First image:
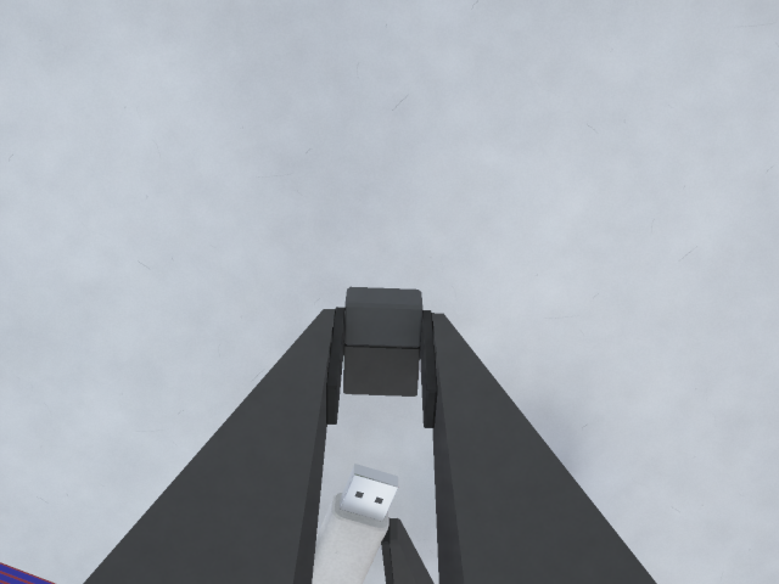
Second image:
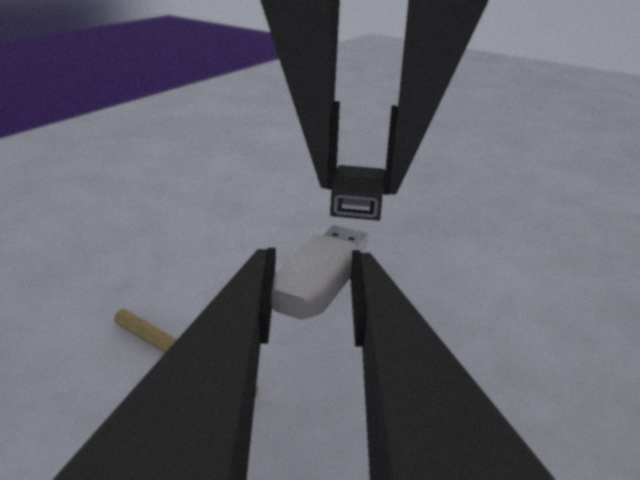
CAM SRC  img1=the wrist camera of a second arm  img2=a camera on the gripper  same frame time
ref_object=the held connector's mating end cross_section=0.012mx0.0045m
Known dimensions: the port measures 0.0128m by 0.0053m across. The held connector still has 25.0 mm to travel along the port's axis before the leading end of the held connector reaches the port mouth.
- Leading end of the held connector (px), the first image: [376, 474]
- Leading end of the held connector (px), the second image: [350, 234]
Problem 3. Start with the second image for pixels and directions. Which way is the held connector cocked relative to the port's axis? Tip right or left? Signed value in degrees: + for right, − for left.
17.3
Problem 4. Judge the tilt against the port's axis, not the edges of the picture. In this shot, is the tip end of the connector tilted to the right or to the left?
It's tilted to the right.
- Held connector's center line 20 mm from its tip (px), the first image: [351, 532]
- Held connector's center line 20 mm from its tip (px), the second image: [323, 265]
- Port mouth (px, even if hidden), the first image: [380, 385]
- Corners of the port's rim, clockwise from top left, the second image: [337, 197], [374, 200], [373, 214], [336, 211]
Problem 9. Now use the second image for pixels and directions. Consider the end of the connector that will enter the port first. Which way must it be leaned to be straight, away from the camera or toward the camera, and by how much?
Away from the camera, 2.5°
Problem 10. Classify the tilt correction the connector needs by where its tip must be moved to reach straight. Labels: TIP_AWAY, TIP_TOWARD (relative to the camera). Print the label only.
TIP_AWAY
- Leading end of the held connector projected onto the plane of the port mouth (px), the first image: [380, 389]
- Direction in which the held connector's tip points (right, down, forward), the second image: [0.42, -0.43, 0.80]
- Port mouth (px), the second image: [355, 206]
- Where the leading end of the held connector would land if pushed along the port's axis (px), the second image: [356, 200]
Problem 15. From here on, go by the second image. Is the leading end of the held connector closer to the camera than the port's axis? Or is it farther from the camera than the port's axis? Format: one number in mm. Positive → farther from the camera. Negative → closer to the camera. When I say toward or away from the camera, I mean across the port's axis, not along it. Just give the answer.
-2.2
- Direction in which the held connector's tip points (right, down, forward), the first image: [0.33, -0.86, -0.39]
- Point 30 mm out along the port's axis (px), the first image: [376, 485]
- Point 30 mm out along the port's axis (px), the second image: [348, 248]
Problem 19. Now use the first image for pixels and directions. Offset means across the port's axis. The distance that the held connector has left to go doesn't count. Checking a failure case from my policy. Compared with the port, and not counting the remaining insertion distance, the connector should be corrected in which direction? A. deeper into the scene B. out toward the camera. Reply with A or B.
A
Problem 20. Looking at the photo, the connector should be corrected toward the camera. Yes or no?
No
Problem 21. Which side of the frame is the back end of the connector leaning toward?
Left
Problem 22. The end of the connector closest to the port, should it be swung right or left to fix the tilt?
It should be swung left.
